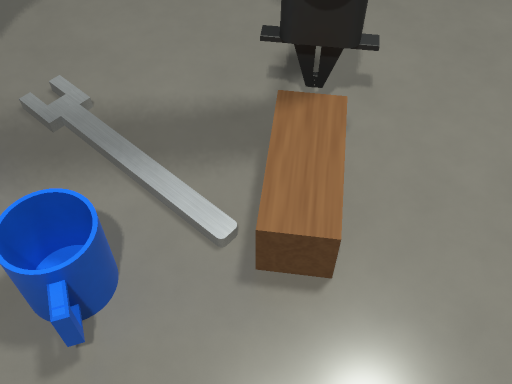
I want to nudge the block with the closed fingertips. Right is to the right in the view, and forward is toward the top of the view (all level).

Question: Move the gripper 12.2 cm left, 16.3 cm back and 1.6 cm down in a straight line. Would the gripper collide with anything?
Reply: Yes.
